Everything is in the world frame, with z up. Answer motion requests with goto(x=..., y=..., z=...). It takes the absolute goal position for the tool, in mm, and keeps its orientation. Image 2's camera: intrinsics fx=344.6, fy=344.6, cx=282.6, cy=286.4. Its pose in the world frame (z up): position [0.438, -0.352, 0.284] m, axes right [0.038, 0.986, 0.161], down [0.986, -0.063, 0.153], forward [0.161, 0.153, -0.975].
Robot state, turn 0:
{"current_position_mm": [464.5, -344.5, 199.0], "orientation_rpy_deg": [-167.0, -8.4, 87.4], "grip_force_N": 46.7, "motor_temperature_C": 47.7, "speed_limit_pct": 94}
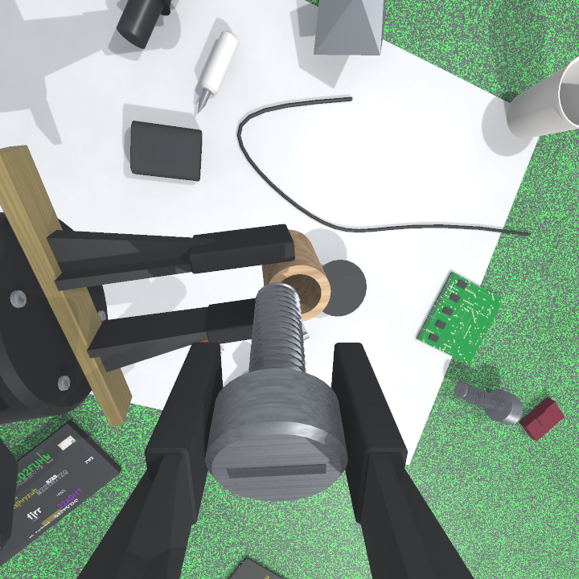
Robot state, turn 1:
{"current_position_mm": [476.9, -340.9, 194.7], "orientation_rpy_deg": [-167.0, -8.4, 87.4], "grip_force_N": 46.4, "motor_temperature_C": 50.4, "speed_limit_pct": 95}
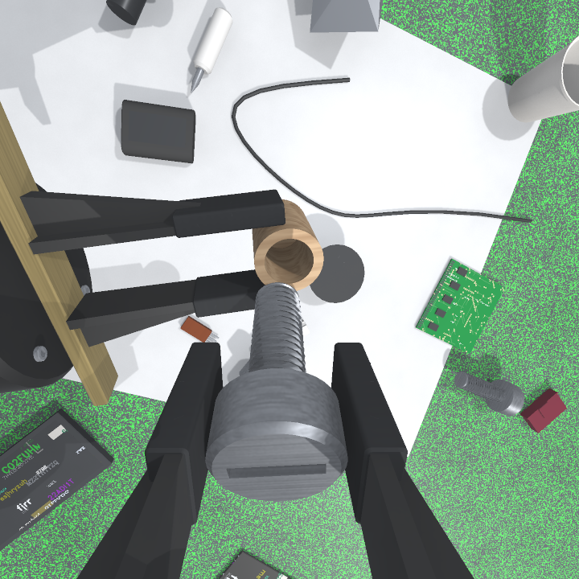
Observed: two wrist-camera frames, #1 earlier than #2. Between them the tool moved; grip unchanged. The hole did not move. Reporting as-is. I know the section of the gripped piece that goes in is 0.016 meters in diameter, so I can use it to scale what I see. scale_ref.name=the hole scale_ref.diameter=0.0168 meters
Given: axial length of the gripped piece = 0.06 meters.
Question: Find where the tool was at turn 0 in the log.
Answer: [464.5, -344.5, 199.0]
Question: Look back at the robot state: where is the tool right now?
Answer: [476.9, -340.9, 194.7]
